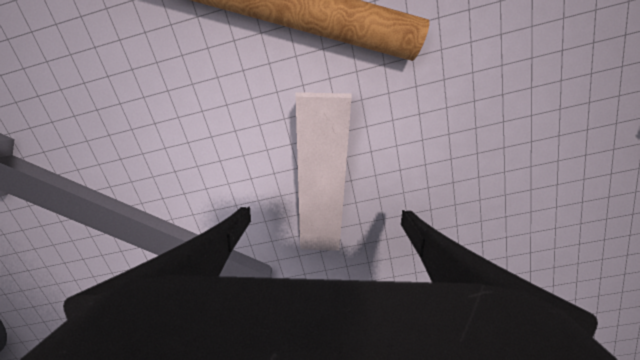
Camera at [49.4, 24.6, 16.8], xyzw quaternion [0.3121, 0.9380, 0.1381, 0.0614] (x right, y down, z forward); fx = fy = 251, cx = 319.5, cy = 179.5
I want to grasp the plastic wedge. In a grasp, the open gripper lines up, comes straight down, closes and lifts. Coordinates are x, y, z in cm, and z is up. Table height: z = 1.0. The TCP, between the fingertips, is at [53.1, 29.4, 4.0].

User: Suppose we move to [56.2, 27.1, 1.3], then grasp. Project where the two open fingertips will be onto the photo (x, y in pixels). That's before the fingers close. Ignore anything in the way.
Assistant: [205, 196] and [330, 199]

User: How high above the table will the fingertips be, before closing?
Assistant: 0.3 cm

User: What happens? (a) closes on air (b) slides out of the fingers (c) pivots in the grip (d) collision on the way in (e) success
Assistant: d

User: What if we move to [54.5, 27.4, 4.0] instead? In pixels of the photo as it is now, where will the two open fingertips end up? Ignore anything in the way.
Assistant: [209, 200] and [360, 204]
